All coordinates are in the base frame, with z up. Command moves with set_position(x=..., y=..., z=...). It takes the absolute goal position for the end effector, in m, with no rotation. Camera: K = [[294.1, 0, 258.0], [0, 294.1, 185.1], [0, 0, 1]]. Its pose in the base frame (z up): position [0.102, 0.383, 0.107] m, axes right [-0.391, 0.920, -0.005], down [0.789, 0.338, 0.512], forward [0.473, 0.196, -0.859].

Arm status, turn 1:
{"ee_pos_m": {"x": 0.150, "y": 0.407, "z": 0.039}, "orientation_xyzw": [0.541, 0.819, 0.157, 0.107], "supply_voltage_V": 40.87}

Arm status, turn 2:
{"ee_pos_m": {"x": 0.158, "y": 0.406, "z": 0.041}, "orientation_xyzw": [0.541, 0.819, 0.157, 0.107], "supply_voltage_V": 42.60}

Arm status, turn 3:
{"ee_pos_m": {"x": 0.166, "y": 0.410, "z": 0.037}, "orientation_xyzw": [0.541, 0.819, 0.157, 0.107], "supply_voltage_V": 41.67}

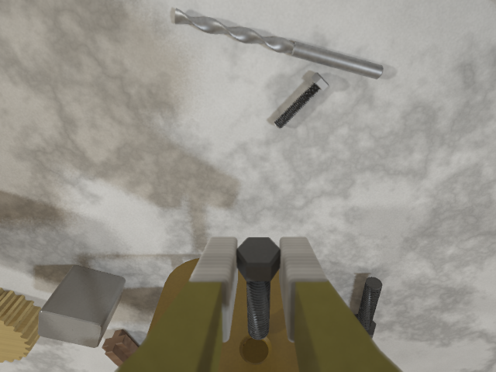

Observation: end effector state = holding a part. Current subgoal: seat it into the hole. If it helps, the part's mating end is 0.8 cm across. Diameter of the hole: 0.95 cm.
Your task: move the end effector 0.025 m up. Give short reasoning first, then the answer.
Now at {"x": 0.166, "y": 0.410, "z": 0.037}
Move by {"x": 0.000, "y": 0.000, "z": 0.025}
x: 0.166 + 0.000 = 0.166
y: 0.410 + 0.000 = 0.410
z: 0.037 + 0.025 = 0.062
Final answer: set_position(x=0.166, y=0.410, z=0.062)
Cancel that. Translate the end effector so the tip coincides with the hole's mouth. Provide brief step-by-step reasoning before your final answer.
Now at {"x": 0.166, "y": 0.410, "z": 0.037}
Move by {"x": 0.002, "y": 0.000, "z": 0.006}
x: 0.166 + 0.002 = 0.168
y: 0.410 + 0.000 = 0.410
z: 0.037 + 0.006 = 0.043
Final answer: set_position(x=0.168, y=0.410, z=0.043)
